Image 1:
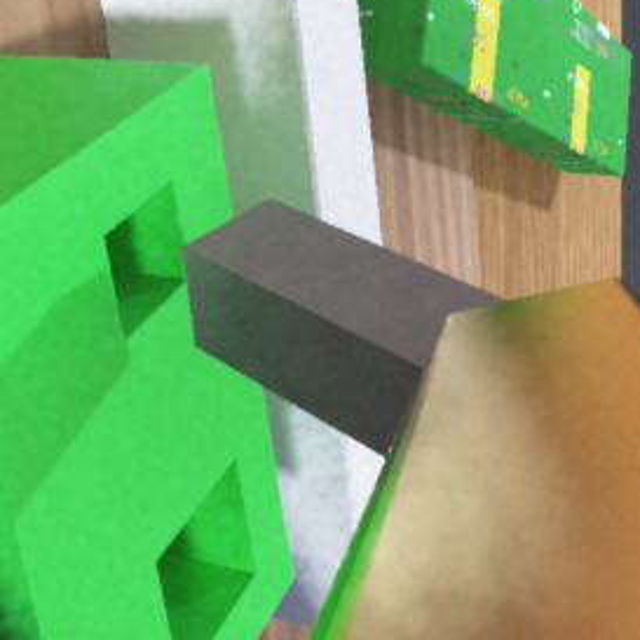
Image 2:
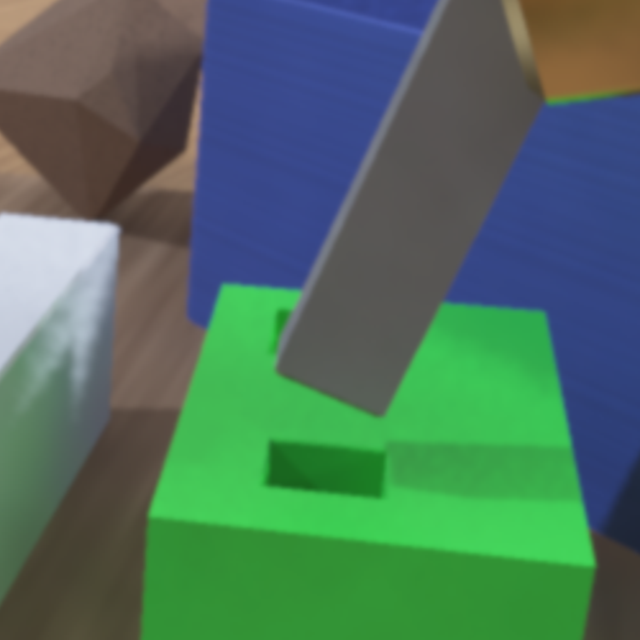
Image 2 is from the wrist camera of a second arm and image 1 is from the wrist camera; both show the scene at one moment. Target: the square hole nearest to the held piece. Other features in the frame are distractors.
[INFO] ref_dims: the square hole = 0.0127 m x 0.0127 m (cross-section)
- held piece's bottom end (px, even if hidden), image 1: (229, 268)
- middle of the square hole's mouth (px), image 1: (149, 259)
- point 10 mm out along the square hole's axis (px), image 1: (226, 268)
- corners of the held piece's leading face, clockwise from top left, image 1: (183, 246), (262, 202), (271, 289), (194, 337)
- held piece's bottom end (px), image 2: (328, 380)
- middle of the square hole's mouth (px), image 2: (326, 467)
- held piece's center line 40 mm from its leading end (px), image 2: (501, 25)
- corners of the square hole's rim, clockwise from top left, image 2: (271, 438), (387, 450), (385, 498), (262, 485)
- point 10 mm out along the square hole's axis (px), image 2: (334, 381)
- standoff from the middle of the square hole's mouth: 9.9 mm
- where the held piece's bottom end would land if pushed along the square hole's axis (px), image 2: (319, 464)
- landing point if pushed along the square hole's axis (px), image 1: (154, 259)
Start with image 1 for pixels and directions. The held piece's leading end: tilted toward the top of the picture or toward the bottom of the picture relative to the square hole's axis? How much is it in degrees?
up, 14°
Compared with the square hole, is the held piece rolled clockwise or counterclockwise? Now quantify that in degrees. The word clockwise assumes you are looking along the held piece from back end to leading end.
0°
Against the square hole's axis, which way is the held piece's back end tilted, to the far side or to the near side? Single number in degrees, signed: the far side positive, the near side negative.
-14
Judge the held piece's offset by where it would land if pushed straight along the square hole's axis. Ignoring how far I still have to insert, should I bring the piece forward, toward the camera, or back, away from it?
I should bring it forward.
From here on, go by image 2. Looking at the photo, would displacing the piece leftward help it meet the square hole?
No
